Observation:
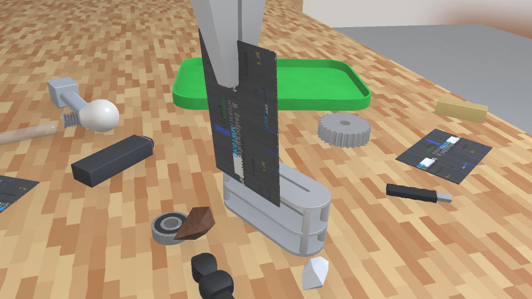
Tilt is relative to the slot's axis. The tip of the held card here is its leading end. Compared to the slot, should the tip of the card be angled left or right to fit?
Left.
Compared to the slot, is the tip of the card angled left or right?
Right.
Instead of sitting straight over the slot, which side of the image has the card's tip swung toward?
Right
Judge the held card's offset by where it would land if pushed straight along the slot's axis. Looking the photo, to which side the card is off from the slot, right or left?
Left
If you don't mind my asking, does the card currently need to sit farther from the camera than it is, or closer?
farther
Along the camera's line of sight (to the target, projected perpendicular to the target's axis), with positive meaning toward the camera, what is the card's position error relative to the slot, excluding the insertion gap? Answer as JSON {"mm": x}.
{"mm": 20}
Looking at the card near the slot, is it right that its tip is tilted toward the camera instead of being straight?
No
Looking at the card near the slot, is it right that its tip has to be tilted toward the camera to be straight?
Yes
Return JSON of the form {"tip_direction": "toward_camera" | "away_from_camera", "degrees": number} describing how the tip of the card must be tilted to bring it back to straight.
{"tip_direction": "toward_camera", "degrees": 4}
